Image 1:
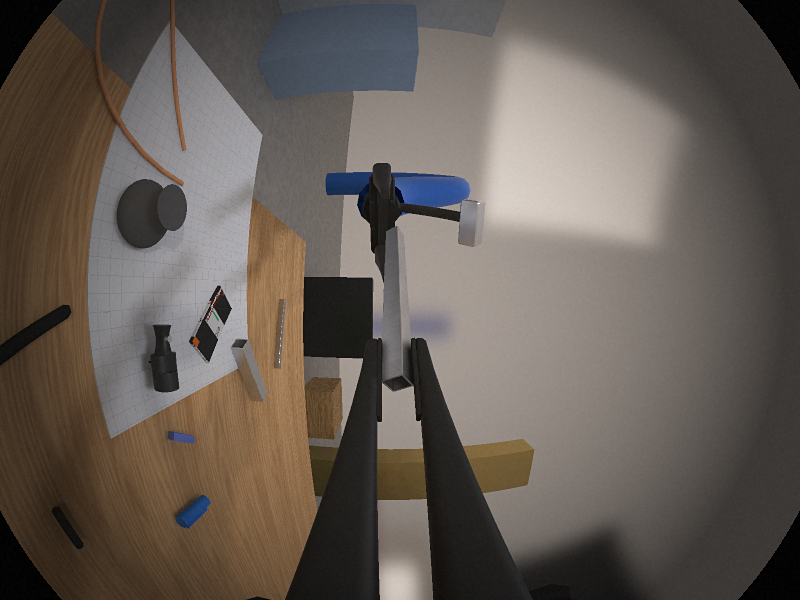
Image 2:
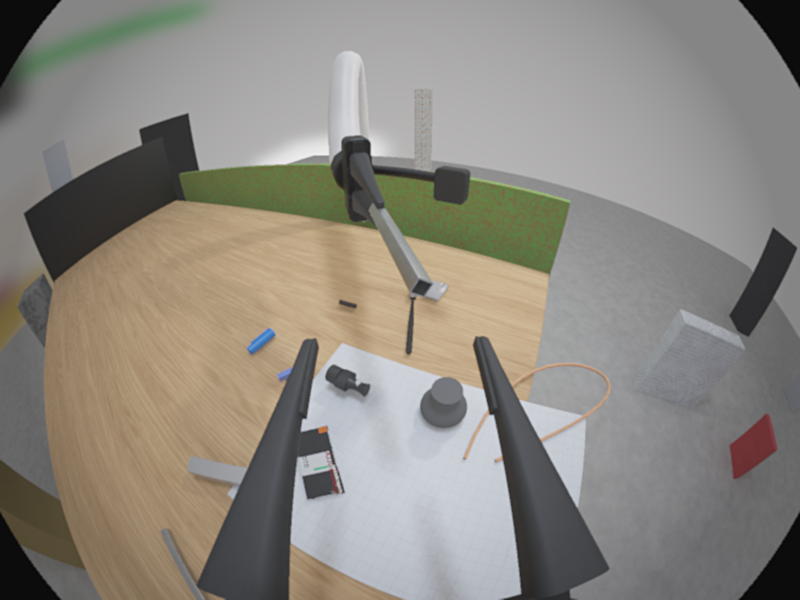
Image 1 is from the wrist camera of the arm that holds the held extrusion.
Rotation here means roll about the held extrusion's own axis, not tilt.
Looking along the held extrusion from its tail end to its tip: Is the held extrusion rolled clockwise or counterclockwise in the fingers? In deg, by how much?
counterclockwise, 30°
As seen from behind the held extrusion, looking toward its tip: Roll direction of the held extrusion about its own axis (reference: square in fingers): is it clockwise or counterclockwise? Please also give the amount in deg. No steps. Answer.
counterclockwise, 30°
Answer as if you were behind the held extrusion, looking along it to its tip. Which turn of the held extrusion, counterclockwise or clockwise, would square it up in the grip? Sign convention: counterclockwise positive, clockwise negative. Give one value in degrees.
-30
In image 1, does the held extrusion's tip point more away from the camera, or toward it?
away
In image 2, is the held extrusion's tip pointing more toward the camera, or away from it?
toward
